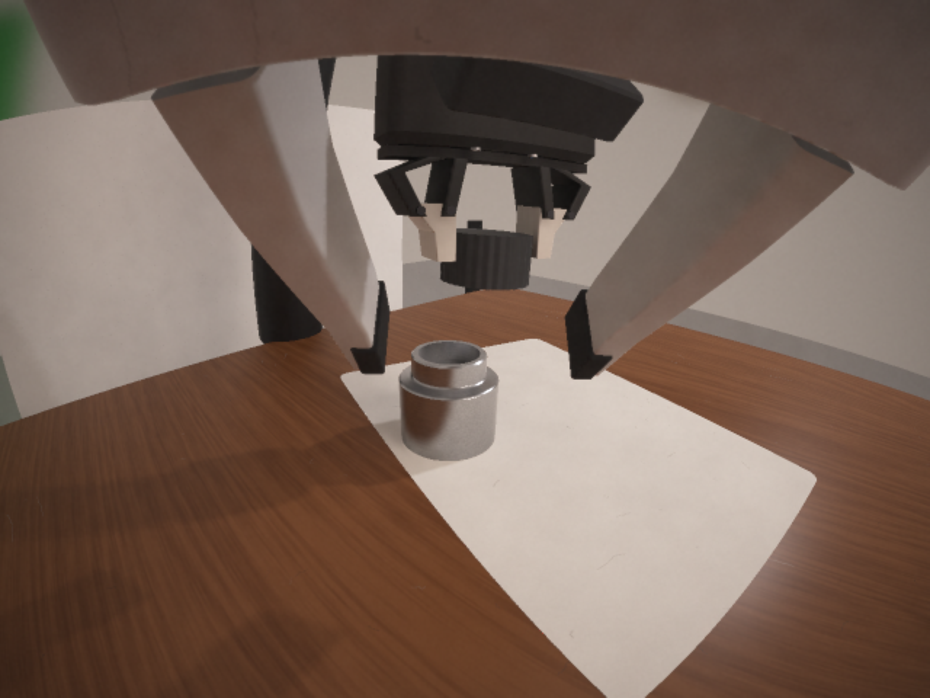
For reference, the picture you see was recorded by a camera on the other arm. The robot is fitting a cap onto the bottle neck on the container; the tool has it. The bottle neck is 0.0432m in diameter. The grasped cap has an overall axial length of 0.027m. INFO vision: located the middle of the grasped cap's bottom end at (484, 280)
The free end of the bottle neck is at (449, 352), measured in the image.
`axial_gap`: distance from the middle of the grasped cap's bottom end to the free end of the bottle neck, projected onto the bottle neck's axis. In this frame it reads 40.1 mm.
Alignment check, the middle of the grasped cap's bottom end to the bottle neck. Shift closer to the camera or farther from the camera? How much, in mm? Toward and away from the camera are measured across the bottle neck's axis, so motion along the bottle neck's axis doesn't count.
Can't tell exactly from this view: probably between 11.0 mm closer and 0.0 mm. I'd look again from closer, or from another side.

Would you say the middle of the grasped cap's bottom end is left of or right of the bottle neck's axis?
right

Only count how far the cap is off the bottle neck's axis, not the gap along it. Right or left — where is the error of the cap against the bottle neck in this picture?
Right

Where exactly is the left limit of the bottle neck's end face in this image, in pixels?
(412, 351)

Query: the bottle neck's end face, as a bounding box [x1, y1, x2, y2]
[412, 340, 485, 366]

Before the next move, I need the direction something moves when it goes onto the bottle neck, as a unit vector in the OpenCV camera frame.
[-0.03, 0.94, 0.35]

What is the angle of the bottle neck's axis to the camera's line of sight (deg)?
69 deg

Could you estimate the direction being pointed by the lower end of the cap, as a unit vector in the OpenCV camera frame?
[-0.06, 0.94, 0.34]

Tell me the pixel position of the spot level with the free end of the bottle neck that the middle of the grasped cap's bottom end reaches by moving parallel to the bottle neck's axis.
(481, 348)

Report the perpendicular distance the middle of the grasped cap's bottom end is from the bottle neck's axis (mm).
20.5 mm
